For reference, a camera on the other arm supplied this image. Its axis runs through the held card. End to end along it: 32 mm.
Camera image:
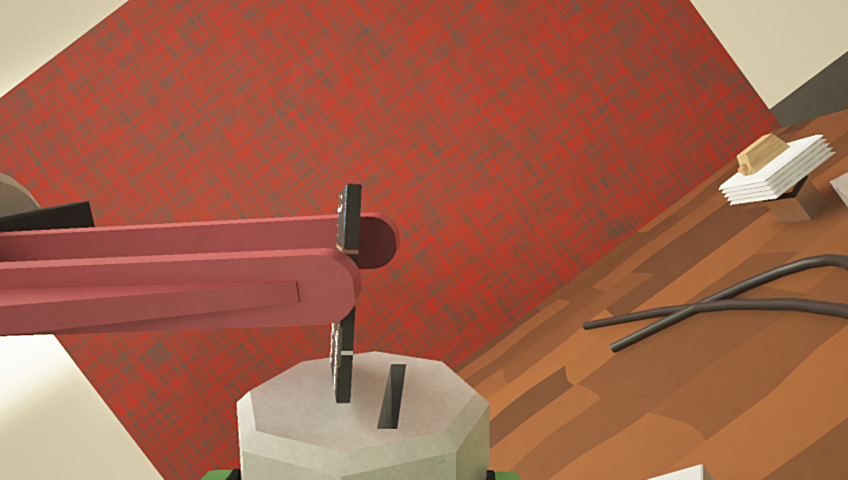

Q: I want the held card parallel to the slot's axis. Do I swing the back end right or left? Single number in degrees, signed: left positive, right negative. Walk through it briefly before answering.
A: Leading end at (339, 380)
30 mm back along its center line: (348, 201)
If it were straight, that would be at (333, 201)
The difference has a component of 14.3 px right
At about 6.22 px/mm, that's 14.3 / 6.22 = 2.3 mm
Its back end leans asin(2.3 / 30) = 4° that way, so its leading end points left
So: 4

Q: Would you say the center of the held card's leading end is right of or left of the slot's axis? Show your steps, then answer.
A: Leading end at (339, 380), slot at (393, 391)
Gap along the axis ≈ 1.5 mm
Pushed straight in, it lands at (339, 388)
Its miss has a component of 54.3 px left
Scale that way ≈ 6.04 px/mm
Offset = 54.3 / 6.04 = 9.0 mm
So: Left

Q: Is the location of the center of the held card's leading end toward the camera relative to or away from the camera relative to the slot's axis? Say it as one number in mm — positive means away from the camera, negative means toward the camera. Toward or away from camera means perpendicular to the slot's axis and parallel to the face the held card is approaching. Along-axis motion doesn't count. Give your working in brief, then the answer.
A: Leading end at (339, 380), slot at (393, 391)
Gap along the axis ≈ 1.5 mm
Pushed straight in, it lands at (339, 388)
Its miss has a component of 6.1 px away from the camera
Scale that way ≈ 2.51 px/mm
Offset = 6.1 / 2.51 = 2.4 mm
So: 2.4

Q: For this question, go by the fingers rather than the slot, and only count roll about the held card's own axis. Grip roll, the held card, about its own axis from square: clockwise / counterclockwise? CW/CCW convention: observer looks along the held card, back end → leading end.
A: Counterclockwise

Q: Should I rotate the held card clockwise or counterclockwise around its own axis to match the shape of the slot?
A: Clockwise

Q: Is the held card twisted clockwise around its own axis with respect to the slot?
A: No

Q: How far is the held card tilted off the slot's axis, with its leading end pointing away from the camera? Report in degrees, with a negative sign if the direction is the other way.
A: -7

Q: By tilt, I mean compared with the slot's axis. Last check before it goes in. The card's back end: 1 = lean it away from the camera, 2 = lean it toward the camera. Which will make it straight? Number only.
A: 2
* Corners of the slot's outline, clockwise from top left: (390, 363), (406, 363), (397, 429), (376, 428)
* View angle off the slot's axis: 66 degrees
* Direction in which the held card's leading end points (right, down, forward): [-0.06, 1.00, 0.02]
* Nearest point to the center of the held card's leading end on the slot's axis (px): (393, 383)
